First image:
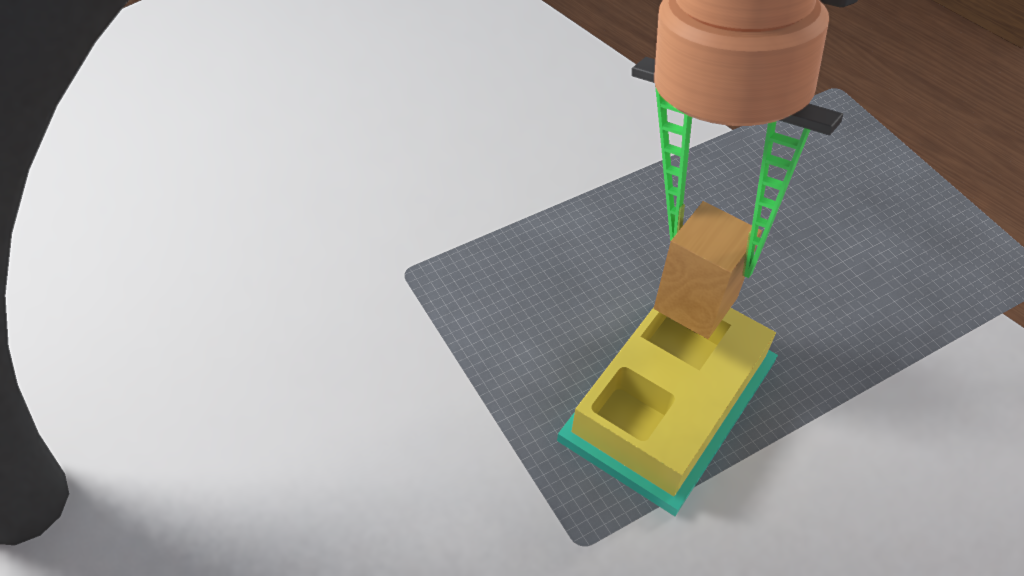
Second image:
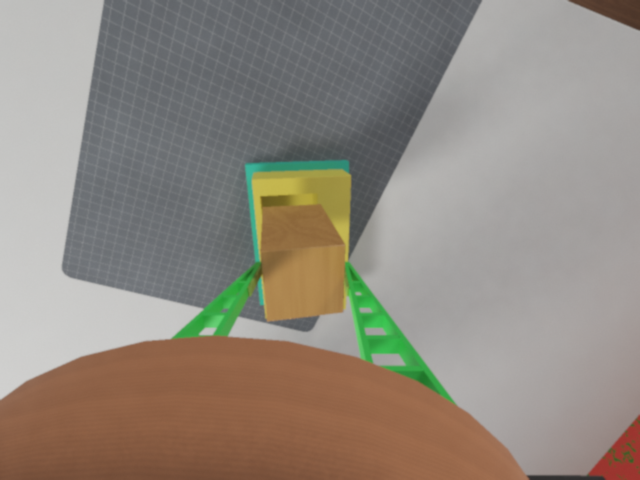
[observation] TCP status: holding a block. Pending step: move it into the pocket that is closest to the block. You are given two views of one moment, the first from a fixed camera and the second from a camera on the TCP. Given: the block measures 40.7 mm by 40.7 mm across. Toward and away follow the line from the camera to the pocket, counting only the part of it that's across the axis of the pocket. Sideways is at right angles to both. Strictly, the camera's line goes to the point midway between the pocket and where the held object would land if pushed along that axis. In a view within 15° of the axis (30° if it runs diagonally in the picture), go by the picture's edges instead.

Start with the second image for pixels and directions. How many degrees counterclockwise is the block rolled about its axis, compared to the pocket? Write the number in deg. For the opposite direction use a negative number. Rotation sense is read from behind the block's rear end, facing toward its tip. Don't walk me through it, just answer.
0

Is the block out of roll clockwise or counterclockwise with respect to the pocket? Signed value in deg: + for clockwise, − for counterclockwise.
0

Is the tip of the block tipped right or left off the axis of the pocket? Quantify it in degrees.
0°

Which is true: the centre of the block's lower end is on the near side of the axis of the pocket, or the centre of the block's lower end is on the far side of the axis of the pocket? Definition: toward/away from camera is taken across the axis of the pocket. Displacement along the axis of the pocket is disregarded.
Near side

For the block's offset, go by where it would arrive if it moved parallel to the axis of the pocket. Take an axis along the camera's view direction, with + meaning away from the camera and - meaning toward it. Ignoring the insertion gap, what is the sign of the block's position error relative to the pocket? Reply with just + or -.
-
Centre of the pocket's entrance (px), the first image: (686, 330)
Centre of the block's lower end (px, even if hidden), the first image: (695, 304)
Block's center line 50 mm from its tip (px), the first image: (710, 256)
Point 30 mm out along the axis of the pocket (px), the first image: (694, 305)
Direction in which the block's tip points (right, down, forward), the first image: [-0.02, 0.61, 0.79]
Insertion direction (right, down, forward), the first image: [-0.02, 0.61, 0.79]
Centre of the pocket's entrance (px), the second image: (290, 221)
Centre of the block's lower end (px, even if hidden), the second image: (293, 232)
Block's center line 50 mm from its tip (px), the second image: (300, 264)
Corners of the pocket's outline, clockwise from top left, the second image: (260, 196), (317, 193), (317, 244), (264, 248)
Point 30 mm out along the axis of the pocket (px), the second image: (293, 235)
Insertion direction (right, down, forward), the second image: [-0.17, -0.38, 0.91]
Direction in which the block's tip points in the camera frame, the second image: [-0.17, -0.38, 0.91]
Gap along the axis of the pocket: 28.9 mm
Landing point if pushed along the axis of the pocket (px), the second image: (290, 219)
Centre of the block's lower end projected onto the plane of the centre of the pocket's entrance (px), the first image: (687, 328)
